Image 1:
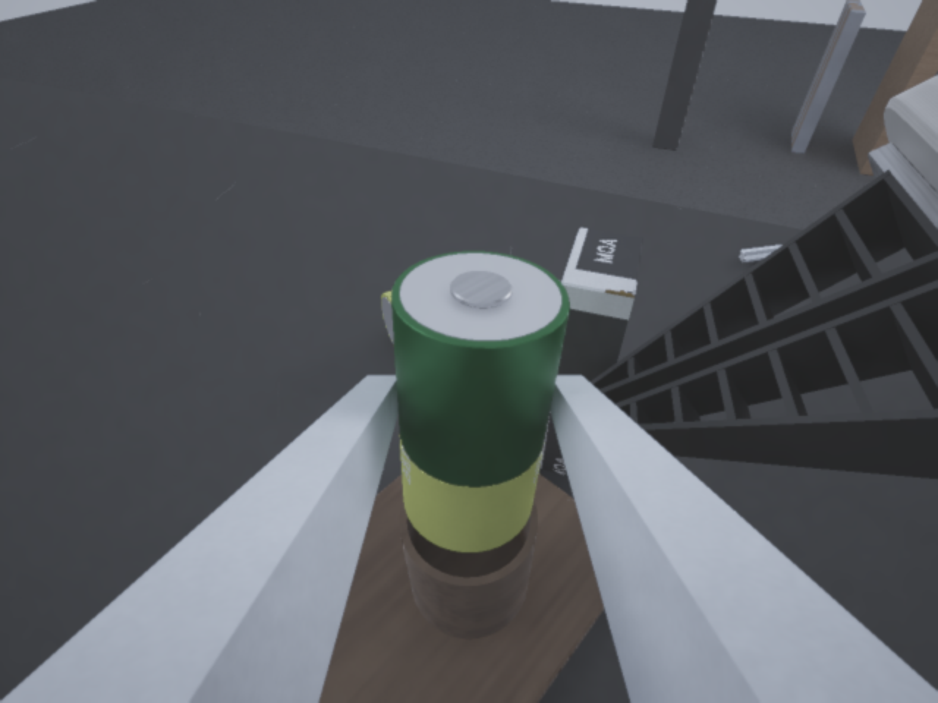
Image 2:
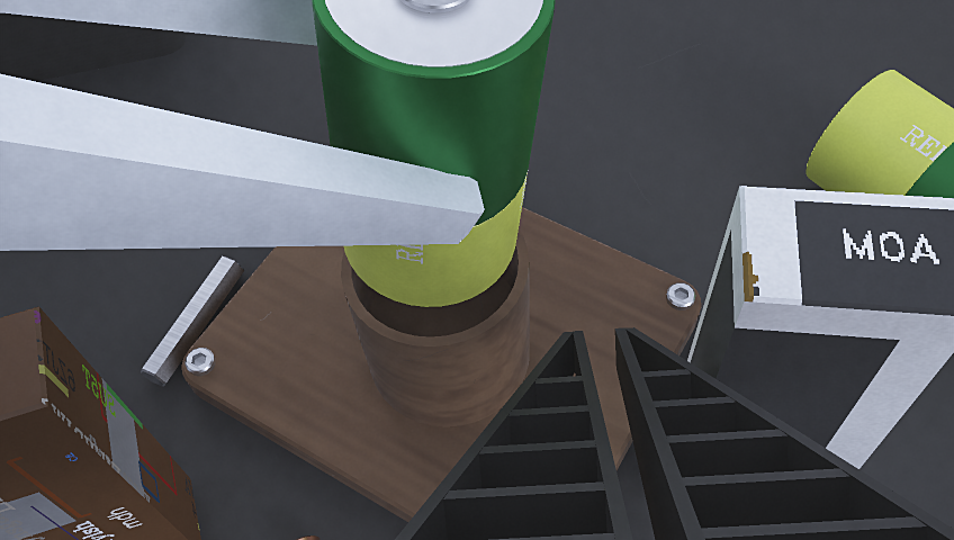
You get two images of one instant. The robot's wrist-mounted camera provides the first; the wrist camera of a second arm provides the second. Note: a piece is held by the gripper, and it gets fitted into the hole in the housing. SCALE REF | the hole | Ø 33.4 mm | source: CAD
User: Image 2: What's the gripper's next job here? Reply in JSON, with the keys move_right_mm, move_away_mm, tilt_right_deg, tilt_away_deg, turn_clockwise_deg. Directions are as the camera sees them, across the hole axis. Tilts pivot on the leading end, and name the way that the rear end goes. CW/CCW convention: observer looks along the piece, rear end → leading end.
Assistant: {"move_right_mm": -0.1, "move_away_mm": 0.0, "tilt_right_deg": -6, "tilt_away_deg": 2, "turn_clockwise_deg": 0}
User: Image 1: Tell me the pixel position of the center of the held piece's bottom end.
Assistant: (468, 493)
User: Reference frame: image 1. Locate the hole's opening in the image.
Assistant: (468, 515)
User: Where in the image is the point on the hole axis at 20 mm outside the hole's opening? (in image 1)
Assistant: (468, 474)
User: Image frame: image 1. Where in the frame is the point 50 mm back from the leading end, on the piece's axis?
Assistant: (478, 338)
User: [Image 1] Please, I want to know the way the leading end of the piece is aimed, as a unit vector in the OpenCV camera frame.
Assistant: [-0.05, 0.79, 0.62]
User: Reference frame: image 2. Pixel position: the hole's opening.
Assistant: (434, 262)
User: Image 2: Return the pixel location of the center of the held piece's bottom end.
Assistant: (429, 231)
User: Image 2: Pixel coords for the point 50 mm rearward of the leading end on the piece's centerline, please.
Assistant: (433, 42)
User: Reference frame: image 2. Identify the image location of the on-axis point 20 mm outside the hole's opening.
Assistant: (424, 203)
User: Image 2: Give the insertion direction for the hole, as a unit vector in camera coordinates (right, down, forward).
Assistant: [0.05, 0.53, 0.84]
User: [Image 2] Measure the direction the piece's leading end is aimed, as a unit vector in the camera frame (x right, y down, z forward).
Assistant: [-0.05, 0.51, 0.86]
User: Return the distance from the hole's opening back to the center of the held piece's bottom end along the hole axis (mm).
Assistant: 11.0 mm
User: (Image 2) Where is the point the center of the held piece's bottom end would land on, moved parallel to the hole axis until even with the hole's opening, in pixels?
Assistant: (434, 262)
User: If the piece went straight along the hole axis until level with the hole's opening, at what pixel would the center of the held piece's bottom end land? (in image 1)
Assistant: (468, 515)
